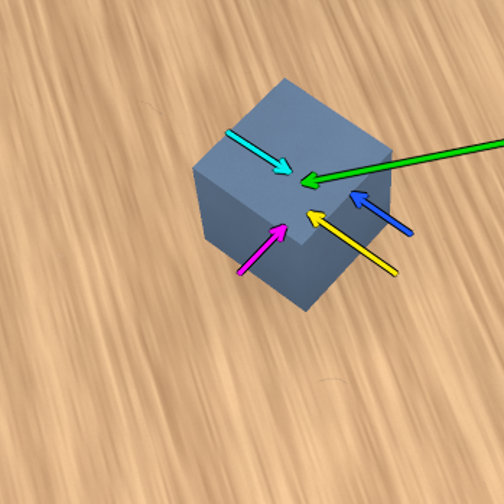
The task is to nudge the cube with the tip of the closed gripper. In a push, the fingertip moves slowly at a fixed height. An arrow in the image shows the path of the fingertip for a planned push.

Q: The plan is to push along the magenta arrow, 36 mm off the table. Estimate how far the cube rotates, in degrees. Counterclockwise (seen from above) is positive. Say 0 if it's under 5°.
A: 8
